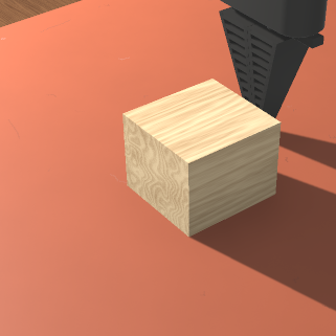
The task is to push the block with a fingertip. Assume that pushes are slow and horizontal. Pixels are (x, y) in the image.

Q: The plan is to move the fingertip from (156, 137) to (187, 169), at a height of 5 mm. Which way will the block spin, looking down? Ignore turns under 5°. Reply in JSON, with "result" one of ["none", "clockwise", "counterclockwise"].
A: {"result": "none"}
